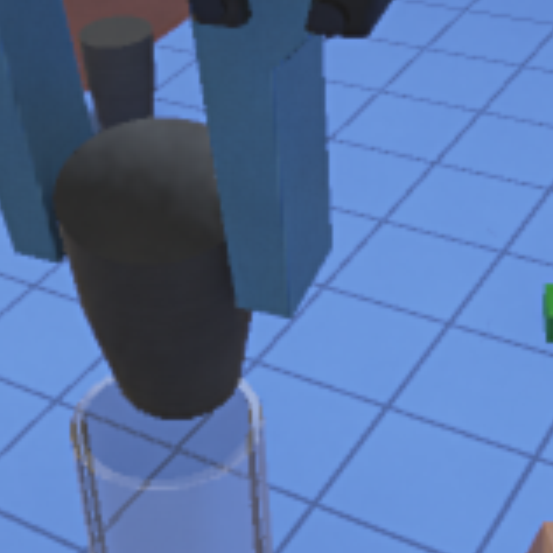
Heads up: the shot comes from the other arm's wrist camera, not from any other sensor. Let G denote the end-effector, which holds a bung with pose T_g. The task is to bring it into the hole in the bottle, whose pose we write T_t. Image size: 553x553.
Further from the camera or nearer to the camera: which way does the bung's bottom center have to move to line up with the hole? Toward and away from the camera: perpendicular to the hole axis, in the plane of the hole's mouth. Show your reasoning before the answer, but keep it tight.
Bottom at [178, 367], hole at [165, 418]
Gap along the axis ≈ 7.3 mm
Pushed straight in, it lands at [182, 400]
Its miss has a component of 16.7 px further from the camera
Scale that way ≈ 3.89 px/mm
Offset = 16.7 / 3.89 = 4.3 mm
Answer: nearer

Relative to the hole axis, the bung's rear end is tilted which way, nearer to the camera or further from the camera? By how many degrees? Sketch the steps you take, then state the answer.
If it were straight, the bung would be seen about 51° from end-on
It's seen about 37° from end-on
Its rear end leans 51 - 37 = 14° nearer to the camera, so its bottom points further from the camera
Answer: nearer, 14°

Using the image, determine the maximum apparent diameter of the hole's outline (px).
171 px

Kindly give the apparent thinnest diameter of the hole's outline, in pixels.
114 px

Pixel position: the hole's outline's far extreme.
[160, 365]

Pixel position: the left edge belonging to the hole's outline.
[80, 428]

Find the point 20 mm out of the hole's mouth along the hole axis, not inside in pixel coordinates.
[154, 324]

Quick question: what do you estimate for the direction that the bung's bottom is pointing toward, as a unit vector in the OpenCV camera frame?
[0.10, 0.72, 0.69]

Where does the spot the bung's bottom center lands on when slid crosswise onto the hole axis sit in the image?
[161, 385]

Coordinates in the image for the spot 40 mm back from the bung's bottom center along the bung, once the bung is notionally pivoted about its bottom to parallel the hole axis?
[156, 163]
